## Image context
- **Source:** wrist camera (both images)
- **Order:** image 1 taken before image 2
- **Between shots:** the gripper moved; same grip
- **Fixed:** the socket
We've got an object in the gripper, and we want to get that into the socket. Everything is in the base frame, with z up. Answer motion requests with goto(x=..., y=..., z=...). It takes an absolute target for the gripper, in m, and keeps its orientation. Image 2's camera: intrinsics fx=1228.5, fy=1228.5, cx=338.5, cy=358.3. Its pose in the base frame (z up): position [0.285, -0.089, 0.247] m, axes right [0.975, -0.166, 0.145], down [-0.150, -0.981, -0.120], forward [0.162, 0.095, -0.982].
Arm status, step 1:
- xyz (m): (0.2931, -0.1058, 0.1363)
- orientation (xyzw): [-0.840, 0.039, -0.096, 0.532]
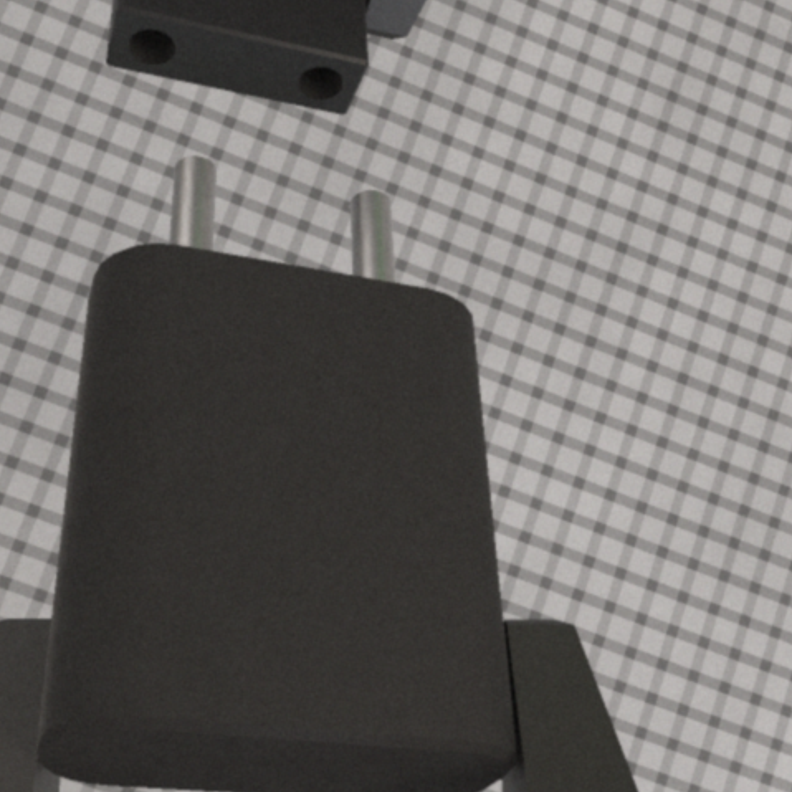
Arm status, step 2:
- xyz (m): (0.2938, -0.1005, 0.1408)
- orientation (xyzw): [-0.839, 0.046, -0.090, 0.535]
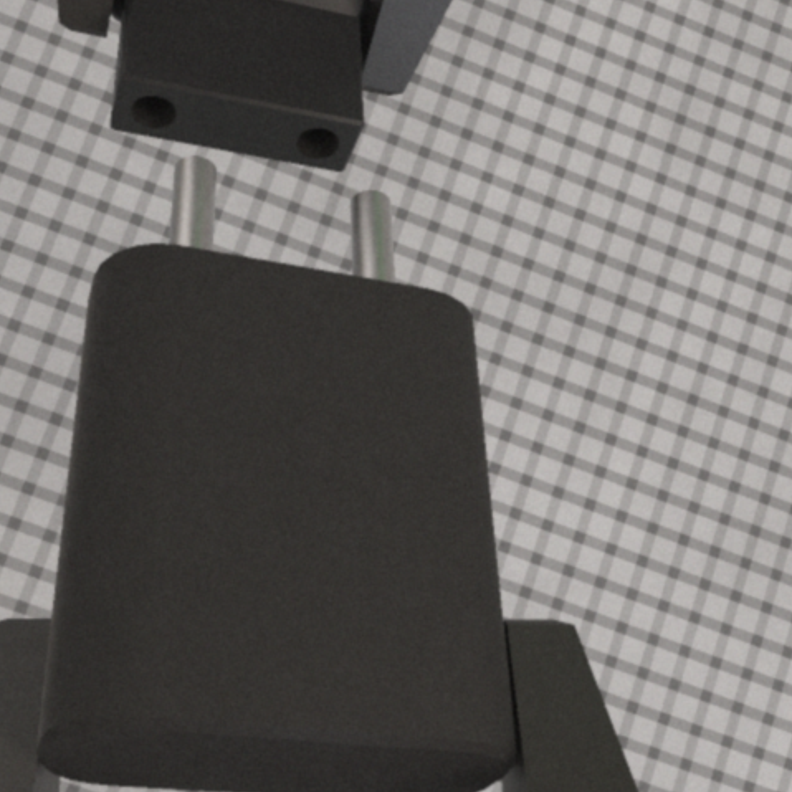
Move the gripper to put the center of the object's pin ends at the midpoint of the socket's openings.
goto(x=0.2909, y=-0.0910, z=0.1312)
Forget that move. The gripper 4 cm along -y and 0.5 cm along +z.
goto(x=0.2938, y=-0.1405, z=0.1458)
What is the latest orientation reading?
[-0.839, 0.046, -0.090, 0.535]
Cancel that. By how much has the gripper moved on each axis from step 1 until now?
(0.0007, 0.0053, 0.0045)
